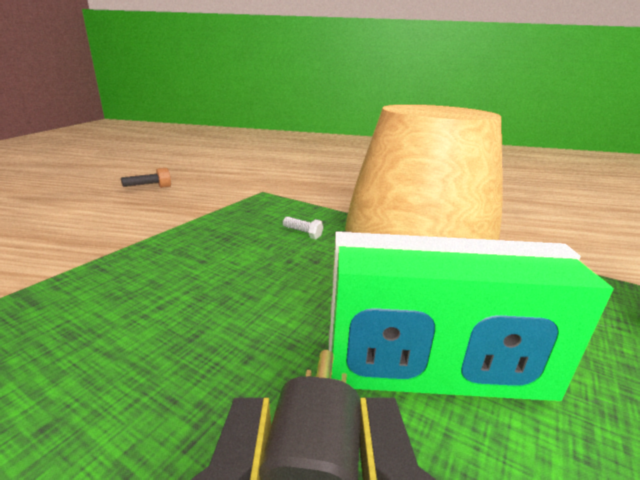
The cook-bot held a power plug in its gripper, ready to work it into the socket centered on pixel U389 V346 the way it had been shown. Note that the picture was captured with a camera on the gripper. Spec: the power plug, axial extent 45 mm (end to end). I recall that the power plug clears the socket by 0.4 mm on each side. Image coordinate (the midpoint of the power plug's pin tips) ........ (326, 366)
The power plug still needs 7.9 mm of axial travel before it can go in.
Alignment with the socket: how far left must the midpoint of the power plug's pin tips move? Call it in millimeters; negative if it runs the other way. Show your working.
Leading end at (326, 366), socket at (389, 346)
Gap along the axis ≈ 7.9 mm
Pushed straight in, it lands at (327, 351)
Its miss has a component of 62.4 px left
Scale that way ≈ 2.69 px/mm
Offset = 62.4 / 2.69 = 23.2 mm
Final answer: -23.2
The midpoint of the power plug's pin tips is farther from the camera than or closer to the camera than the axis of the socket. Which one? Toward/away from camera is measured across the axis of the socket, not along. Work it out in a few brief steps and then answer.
Leading end at (326, 366), socket at (389, 346)
Gap along the axis ≈ 7.9 mm
Pushed straight in, it lands at (327, 351)
Its miss has a component of 1.6 px farther from the camera
Scale that way ≈ 2.07 px/mm
Offset = 1.6 / 2.07 = 0.8 mm
Final answer: farther
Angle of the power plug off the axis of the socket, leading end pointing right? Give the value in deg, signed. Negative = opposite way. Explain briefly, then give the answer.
Leading end at (326, 366)
30 mm back along its center line: (315, 444)
If it were straight, that would be at (324, 446)
The difference has a component of 9.4 px left
At about 3.51 px/mm, that's 9.4 / 3.51 = 2.7 mm
Its tail end leans asin(2.7 / 30) = 5° that way, so its leading end points right
Final answer: 5
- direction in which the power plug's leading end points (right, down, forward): [0.13, -0.43, 0.89]
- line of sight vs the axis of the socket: 42°
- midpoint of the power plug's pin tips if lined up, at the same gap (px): (392, 361)
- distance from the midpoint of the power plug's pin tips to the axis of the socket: 23.2 mm
